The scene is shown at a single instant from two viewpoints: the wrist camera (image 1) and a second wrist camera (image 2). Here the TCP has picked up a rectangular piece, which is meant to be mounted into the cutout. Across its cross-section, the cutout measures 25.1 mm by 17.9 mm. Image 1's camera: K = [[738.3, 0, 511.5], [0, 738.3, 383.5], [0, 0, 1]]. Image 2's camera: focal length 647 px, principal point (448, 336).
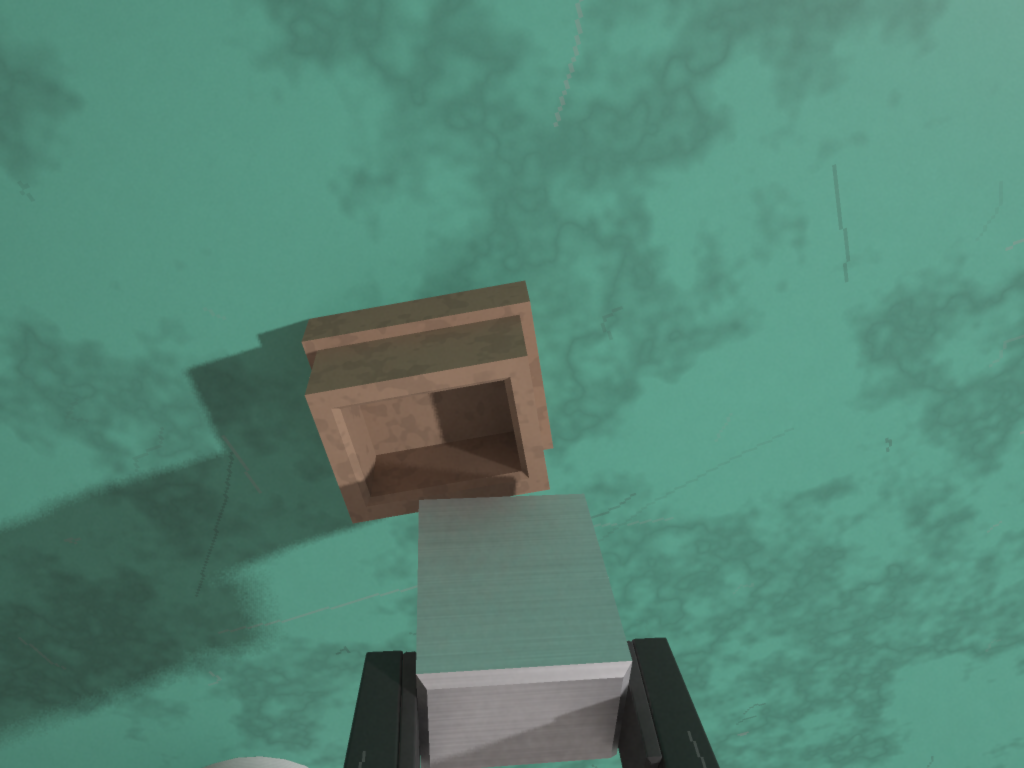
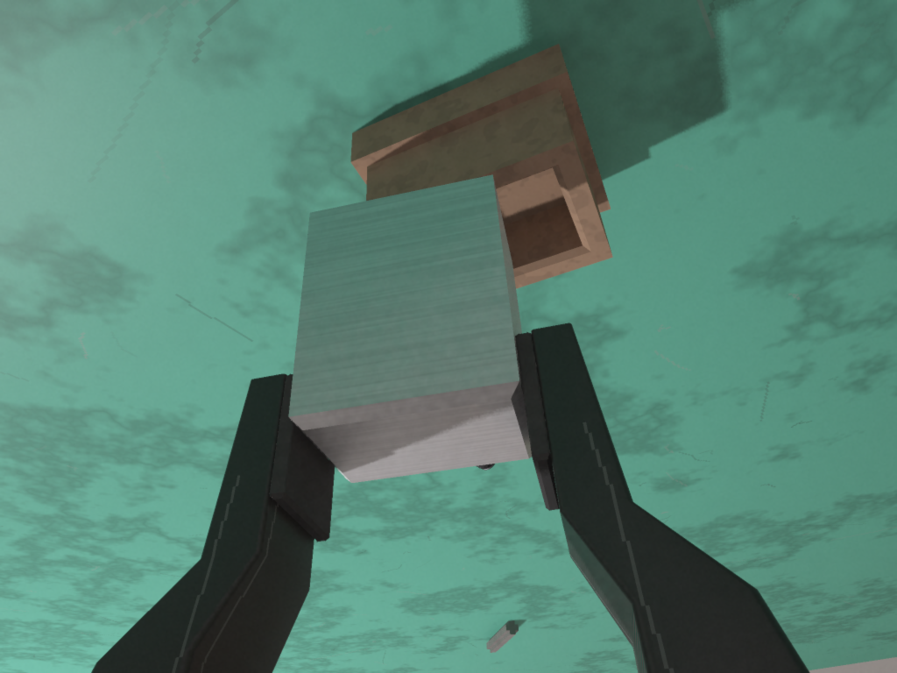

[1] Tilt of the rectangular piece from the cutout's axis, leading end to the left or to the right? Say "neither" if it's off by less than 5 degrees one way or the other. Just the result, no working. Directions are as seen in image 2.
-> neither
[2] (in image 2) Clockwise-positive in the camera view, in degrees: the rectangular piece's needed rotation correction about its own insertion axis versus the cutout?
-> -11°
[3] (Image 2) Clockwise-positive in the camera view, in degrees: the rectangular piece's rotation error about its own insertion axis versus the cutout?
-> 11°
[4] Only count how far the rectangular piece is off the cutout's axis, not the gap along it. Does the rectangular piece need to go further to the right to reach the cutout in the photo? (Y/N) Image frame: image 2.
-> Y
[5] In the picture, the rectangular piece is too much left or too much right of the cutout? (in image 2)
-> Too much left
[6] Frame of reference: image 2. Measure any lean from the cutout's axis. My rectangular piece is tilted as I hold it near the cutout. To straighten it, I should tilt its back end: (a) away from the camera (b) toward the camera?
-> b
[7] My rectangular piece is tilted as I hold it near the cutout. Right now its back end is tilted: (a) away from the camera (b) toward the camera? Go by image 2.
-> a
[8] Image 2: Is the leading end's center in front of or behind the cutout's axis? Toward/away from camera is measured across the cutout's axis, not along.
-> in front
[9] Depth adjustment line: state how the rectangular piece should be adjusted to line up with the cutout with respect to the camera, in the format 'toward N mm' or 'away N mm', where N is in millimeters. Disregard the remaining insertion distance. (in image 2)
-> away 11 mm
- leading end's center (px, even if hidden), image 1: (500, 536)
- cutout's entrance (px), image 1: (434, 445)
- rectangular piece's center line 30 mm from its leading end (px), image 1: (521, 703)
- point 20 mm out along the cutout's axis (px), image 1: (433, 535)
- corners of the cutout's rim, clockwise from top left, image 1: (339, 412), (504, 383), (522, 474), (370, 501)
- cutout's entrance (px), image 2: (495, 239)
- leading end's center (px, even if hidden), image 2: (416, 233)
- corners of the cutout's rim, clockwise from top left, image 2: (400, 229), (553, 172), (583, 249), (446, 295)
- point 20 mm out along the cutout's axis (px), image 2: (508, 337)
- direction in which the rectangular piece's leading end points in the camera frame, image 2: [-0.05, -0.82, 0.57]
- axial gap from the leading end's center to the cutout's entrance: 8 mm
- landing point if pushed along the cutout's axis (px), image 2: (415, 196)
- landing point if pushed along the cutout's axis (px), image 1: (497, 502)
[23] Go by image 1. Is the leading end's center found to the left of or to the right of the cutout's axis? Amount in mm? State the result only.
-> right, 10 mm
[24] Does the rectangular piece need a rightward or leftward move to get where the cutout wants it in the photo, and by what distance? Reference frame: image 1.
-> Leftward, 10 mm
